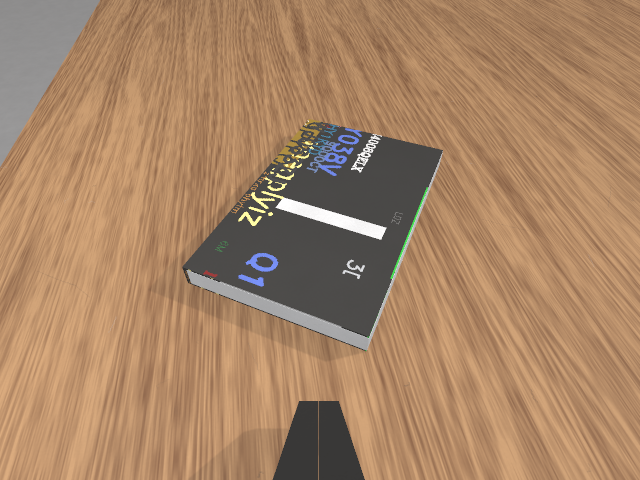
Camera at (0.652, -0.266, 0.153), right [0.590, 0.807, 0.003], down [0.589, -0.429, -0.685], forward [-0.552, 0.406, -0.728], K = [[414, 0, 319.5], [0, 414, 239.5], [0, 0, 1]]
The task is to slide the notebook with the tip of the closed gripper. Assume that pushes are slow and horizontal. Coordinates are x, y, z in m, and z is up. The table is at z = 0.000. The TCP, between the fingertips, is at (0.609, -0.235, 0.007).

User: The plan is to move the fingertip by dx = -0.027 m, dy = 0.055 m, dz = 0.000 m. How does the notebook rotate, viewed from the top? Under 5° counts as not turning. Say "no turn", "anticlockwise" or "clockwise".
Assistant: anticlockwise
